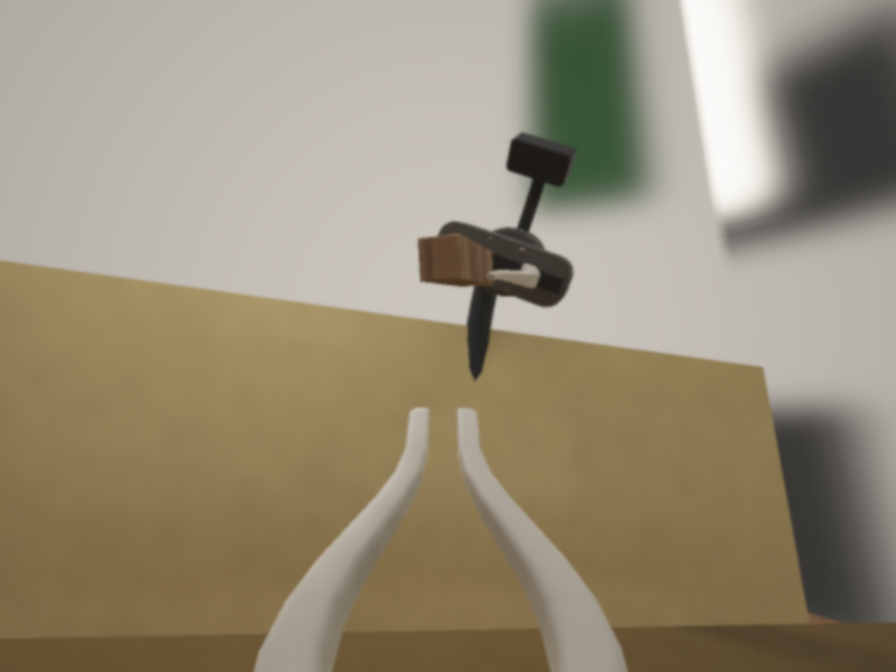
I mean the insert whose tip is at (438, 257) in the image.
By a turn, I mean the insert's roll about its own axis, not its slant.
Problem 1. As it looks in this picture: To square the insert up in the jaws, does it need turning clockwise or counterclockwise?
Clockwise

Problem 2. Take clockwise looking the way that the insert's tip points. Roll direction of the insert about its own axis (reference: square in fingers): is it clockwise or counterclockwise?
Clockwise

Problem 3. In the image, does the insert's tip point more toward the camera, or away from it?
Toward
